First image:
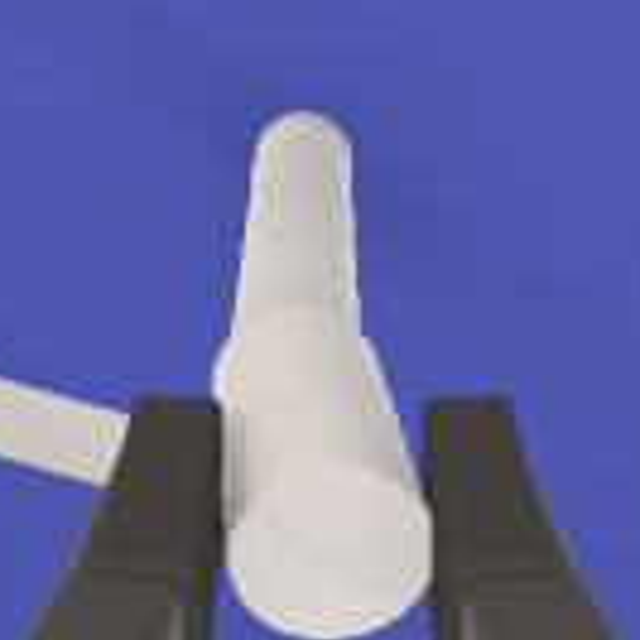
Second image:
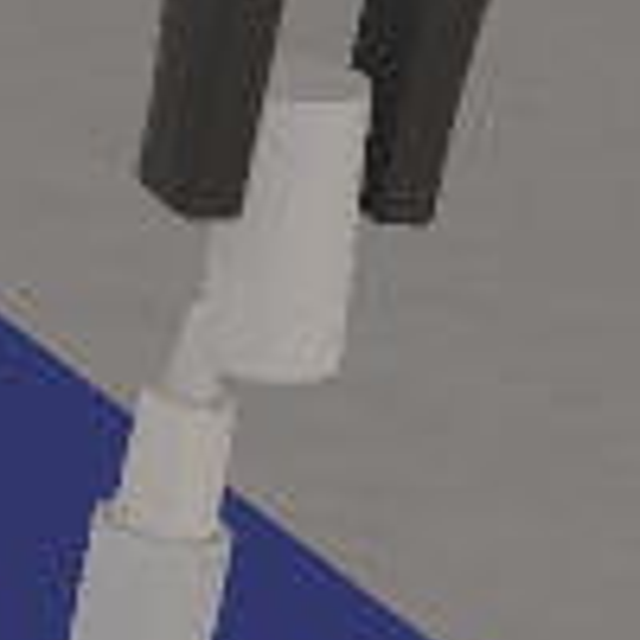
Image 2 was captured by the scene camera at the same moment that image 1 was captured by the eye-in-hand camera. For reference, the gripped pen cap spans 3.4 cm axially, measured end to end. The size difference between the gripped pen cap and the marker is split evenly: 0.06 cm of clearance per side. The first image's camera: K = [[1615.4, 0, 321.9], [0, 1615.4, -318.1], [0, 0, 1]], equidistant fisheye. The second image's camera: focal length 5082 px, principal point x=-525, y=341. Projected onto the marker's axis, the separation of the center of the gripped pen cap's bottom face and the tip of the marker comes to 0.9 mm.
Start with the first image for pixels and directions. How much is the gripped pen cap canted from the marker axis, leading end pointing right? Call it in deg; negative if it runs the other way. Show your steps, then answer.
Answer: Leading end at x=296, y=381
30 mm back along its center line: x=328, y=533
If it were straight, that would be at x=290, y=535
The difference has a component of 37.6 px right
At about 12.82 px/mm, that's 37.6 / 12.82 = 2.9 mm
Its back end leans asin(2.9 / 30) = 6° that way, so its leading end points left
Answer: -6
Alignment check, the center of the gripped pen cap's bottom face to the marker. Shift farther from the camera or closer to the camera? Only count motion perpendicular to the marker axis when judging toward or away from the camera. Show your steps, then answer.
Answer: The first image: leading end at x=296, y=381, marker at x=287, y=538
The second image: leading end at x=268, y=356, marker at x=207, y=305
Let g be the gap along the axis, d the offset away from the first image's camera, and s the offset to the right in the first image
s ≈ 0.3 mm
In the first image it looks -15.4 mm out along the axis: 0.51 g + 0.86 d = -15.4
In the second image it looks -4.4 mm out along the axis: 0.95 g + 0.29 d - 0.14 s = -4.4
Solving: g = 1.1 mm, d = -18.5 mm
Answer: Farther
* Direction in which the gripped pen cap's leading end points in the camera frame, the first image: [-0.10, 0.00, 1.00]
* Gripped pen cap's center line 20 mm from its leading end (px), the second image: x=287, y=193
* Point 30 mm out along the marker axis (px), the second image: x=256, y=64
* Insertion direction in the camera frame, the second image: [-0.14, 0.93, 0.35]
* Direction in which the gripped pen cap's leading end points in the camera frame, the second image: [-0.04, 0.92, 0.38]
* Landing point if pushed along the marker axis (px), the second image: x=267, y=364
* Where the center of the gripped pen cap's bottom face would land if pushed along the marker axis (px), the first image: x=296, y=377
